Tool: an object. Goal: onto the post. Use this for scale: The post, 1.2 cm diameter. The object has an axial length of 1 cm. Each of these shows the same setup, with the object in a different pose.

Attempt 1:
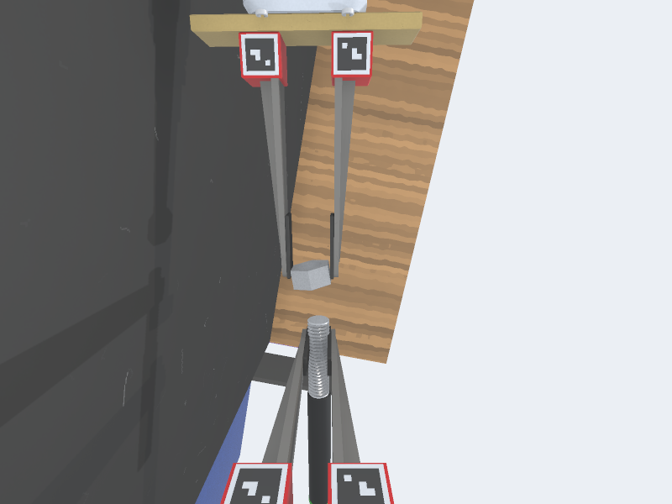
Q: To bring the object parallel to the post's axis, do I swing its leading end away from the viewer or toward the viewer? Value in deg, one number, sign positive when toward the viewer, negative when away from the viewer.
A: -1

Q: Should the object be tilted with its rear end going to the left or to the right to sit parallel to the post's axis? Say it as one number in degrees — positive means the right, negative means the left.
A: 9
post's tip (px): (318, 319)

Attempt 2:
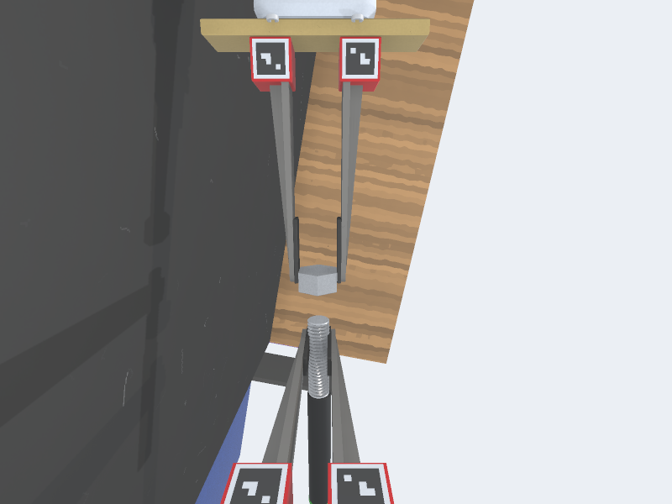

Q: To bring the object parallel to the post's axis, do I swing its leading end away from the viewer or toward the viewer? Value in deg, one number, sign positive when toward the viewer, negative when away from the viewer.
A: 0

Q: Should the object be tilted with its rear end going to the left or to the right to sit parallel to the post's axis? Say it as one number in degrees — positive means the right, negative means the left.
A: 0
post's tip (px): (318, 319)

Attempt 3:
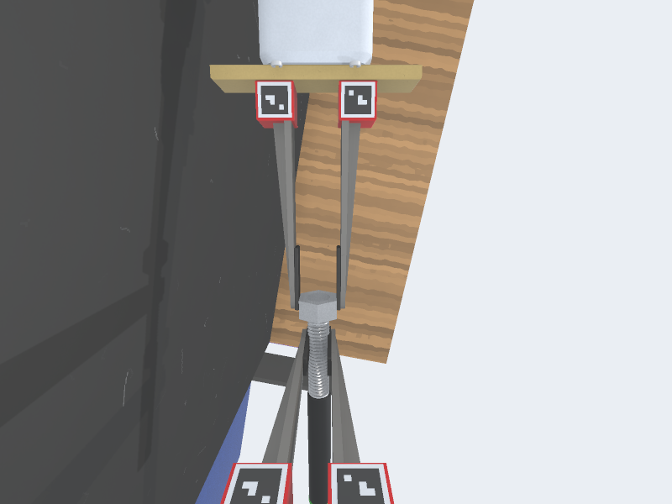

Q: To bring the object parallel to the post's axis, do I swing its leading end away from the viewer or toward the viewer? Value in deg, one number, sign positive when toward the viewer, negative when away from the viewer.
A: 0

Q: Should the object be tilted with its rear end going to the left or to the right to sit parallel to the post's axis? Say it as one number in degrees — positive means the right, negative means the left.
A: 0
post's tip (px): (318, 319)
